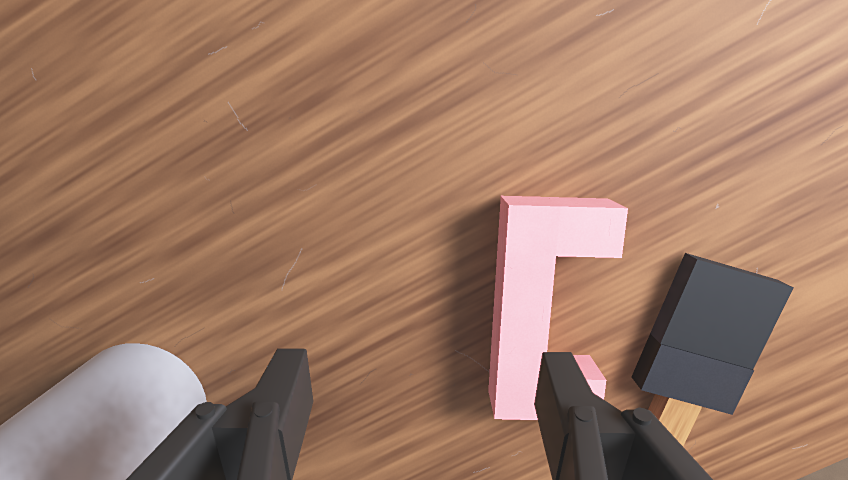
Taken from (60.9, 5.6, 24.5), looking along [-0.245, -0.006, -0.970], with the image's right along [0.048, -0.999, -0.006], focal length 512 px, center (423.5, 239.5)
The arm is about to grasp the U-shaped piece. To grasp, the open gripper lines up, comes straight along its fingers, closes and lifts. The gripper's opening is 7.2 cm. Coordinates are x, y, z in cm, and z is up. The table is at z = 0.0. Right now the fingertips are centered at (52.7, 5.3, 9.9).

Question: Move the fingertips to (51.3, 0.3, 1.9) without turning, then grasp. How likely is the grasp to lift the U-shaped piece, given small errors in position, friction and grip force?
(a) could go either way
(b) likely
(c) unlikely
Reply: b
